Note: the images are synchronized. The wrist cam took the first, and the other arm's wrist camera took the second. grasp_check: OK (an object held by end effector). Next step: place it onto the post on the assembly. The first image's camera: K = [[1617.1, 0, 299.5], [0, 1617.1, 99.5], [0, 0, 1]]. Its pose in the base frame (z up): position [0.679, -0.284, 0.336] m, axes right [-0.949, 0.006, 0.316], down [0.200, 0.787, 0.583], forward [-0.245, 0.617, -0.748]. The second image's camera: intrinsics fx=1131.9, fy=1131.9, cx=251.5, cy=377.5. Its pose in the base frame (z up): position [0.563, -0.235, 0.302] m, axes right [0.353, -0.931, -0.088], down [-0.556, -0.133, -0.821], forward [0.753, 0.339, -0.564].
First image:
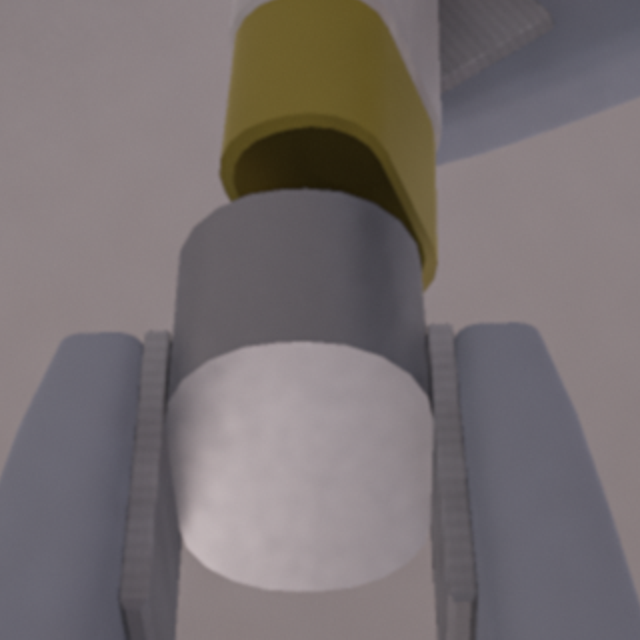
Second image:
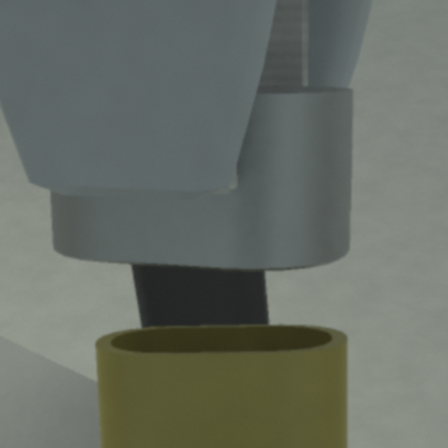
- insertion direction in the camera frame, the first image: [0.05, -0.67, 0.74]
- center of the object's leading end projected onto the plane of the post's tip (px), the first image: [306, 243]

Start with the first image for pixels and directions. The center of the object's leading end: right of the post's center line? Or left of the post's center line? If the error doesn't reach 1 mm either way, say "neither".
left
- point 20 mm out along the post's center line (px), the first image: [321, 418]

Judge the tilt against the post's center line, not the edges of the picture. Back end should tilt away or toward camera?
away

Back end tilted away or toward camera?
toward
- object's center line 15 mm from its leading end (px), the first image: [302, 474]

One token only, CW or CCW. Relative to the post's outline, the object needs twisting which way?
CCW

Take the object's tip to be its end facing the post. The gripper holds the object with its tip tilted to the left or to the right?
The tip is tilted to the left.
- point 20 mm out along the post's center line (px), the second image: [216, 126]
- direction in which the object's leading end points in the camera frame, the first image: [0.00, -0.64, 0.77]
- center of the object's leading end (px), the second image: [200, 249]
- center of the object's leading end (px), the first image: [302, 320]
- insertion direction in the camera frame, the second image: [0.02, 0.97, 0.23]
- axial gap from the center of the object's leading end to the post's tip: 8 mm
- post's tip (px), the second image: [221, 338]
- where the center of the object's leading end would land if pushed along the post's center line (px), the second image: [202, 333]
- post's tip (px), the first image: [330, 220]

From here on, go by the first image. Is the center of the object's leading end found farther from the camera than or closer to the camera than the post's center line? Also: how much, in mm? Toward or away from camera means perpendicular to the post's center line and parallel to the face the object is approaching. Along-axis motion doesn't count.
farther, 3 mm

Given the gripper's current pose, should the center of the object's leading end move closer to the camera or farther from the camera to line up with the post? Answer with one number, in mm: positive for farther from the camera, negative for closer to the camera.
-3

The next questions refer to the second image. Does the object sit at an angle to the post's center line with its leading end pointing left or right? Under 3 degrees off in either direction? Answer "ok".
ok
